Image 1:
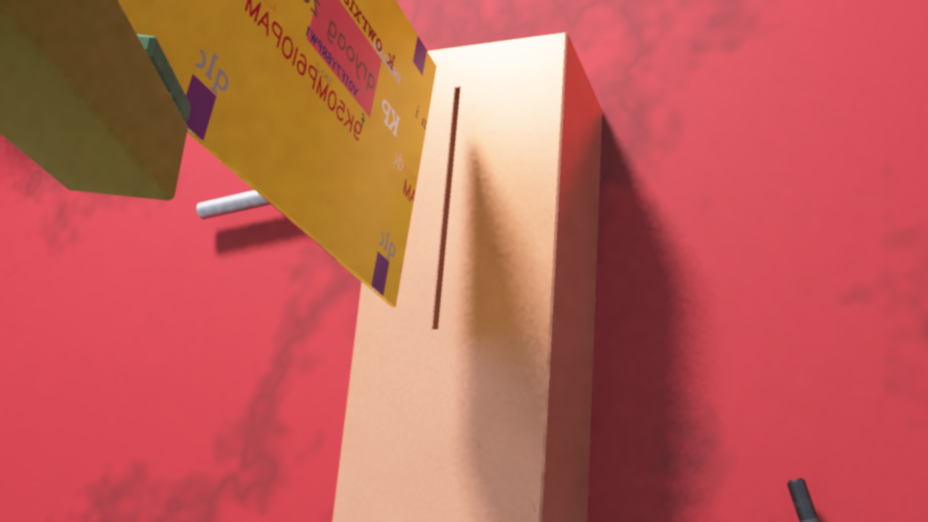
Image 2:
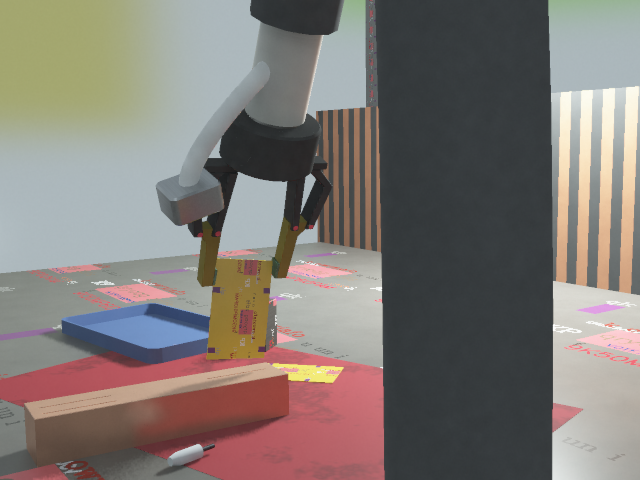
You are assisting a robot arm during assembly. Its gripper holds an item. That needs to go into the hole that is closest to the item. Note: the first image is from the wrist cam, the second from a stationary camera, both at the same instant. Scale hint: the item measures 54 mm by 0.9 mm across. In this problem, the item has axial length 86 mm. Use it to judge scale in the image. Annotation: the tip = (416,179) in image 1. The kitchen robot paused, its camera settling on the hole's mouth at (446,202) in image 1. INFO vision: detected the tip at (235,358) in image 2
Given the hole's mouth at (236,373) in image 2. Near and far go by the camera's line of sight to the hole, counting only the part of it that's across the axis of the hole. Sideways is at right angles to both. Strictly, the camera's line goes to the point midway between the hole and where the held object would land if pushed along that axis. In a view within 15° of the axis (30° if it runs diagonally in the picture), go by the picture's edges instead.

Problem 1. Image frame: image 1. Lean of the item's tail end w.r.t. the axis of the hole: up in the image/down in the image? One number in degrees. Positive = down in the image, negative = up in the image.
-5
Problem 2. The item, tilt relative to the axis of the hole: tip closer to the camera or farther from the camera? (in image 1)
closer
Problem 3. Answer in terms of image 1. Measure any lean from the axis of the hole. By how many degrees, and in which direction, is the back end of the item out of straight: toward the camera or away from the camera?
5°, away from the camera
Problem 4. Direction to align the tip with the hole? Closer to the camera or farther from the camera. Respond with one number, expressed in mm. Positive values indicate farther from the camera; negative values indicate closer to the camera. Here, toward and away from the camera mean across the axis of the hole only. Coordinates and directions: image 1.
-0.9
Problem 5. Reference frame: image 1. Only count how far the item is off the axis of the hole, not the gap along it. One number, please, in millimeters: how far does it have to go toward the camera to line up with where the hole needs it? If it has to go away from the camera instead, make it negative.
+0.9 mm
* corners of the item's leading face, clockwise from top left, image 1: (432,72), (436,72), (397,300), (393,300)
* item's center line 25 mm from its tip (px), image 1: (357,106)
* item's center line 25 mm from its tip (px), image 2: (238,329)
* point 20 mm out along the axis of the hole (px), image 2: (236,351)
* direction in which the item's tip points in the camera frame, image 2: [-0.09, 0.99, 0.05]
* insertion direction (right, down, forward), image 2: [0.01, 0.99, 0.12]
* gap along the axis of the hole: 13.0 mm
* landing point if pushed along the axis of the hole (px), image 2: (236,373)
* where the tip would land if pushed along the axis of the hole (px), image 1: (441,203)
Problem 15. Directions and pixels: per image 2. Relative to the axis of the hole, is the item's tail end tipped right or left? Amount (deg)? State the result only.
6 deg right
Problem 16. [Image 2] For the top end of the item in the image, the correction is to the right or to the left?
left
